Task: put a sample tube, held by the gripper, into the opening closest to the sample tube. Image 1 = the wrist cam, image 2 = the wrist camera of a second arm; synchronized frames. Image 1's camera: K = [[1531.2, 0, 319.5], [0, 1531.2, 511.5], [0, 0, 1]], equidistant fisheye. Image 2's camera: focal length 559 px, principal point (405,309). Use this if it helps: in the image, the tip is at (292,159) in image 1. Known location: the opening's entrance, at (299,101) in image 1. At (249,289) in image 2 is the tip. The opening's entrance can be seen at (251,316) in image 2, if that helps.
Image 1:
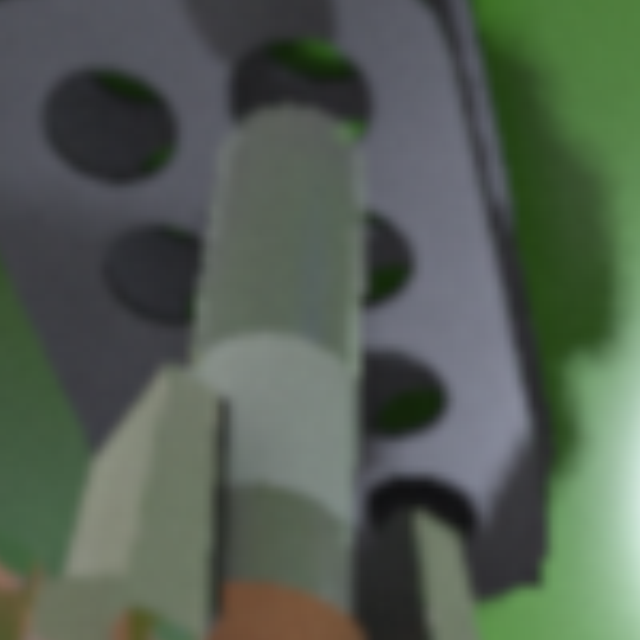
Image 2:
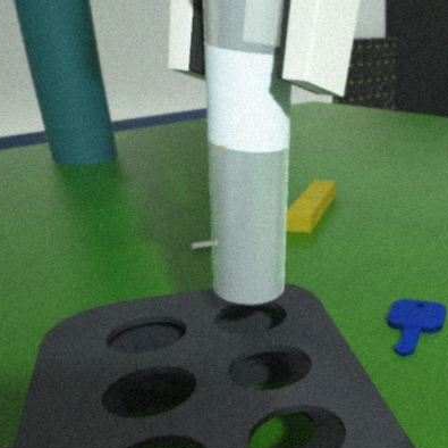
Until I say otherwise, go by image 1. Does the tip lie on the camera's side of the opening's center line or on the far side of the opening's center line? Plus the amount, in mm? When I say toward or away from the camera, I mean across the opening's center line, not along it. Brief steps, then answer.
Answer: Image 1: tip at (292,159), opening at (299,101)
Image 2: tip at (249,289), opening at (251,316)
Let g be the gap along the axis, d the offset away from image 1's camera, and s the offset to the right in image 1
s ≈ 1.3 mm
In image 1 it looks 7.8 mm out along the axis: 0.57 g + 0.82 d = 7.8
In image 2 it looks 7.7 mm out along the axis: 0.88 g - 0.44 d - 0.16 s = 7.7
Solving: g = 10.2 mm, d = 2.4 mm
=> Far side, 2.4 mm
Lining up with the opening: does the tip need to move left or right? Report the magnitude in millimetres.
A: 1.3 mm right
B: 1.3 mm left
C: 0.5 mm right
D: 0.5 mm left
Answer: B
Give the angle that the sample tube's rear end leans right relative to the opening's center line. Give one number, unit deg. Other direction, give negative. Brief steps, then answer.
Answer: Tip at (292,159)
50 mm back along its center line: (267,442)
If it were straight, that would be at (220,420)
The difference has a component of 51.4 px right
At about 8.96 px/mm, that's 51.4 / 8.96 = 5.7 mm
Its rear end leans asin(5.7 / 50) = 7° that way, so its tip points left
=> 7
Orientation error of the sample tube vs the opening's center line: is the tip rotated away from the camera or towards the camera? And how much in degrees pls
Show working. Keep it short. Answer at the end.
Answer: Tip at (292,159)
50 mm back along its center line: (267,442)
If it were straight, that would be at (220,420)
The difference has a component of 11.3 px away from the camera
At about 6.1 px/mm, that's 11.3 / 6.1 = 1.9 mm
Its rear end leans asin(1.9 / 50) = 2° that way, so its tip points towards the camera
=> Towards, 2°
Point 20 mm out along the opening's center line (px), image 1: (275,185)
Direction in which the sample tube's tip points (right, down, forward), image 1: [0.04, -0.79, 0.61]
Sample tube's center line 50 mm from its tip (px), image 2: (249,108)
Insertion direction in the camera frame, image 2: [-0.03, 0.88, 0.47]
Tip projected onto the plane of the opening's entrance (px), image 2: (252,320)
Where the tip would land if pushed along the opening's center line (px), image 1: (304,117)
